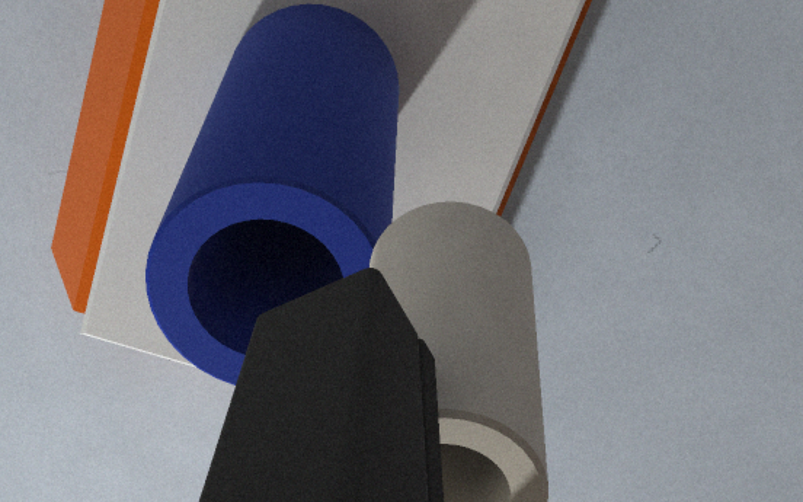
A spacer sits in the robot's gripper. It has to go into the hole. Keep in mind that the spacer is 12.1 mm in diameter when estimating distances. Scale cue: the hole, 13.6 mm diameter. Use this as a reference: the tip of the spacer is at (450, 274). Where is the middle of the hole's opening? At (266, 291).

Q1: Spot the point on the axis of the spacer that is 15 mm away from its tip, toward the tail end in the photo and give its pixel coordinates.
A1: (446, 392)

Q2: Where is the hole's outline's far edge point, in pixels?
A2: (261, 358)

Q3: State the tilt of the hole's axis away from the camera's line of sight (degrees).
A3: 29

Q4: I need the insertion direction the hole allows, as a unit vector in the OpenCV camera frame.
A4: [0.03, -0.51, 0.86]

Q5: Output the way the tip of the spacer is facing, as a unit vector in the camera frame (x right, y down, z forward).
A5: [0.06, -0.55, 0.83]

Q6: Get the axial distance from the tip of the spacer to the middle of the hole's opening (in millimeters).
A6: 11.3

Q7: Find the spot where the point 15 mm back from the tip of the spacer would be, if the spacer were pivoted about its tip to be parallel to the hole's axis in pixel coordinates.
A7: (454, 382)

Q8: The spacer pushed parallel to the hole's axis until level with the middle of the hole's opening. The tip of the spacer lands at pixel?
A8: (447, 210)

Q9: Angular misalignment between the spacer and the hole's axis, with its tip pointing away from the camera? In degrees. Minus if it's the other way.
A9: -3

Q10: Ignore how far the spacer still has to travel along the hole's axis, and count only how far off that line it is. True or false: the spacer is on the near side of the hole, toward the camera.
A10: True

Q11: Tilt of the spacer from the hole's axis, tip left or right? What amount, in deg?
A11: 2° right

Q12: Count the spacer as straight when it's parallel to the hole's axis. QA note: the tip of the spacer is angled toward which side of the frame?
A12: Right

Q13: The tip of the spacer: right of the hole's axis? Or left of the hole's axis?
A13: Right

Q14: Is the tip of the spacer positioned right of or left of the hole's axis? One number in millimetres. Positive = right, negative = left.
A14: 14.4

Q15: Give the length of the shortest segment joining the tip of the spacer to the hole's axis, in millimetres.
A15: 17.2
